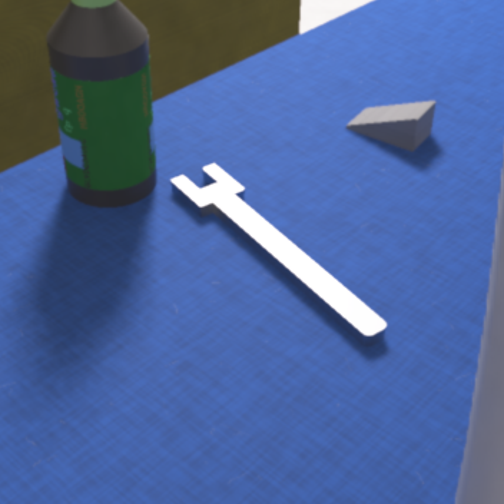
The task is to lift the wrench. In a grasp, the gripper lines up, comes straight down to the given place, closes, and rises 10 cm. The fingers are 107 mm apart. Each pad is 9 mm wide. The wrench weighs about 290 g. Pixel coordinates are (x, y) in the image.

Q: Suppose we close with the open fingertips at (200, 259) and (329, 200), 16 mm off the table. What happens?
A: The fingers miss it, and close on air.
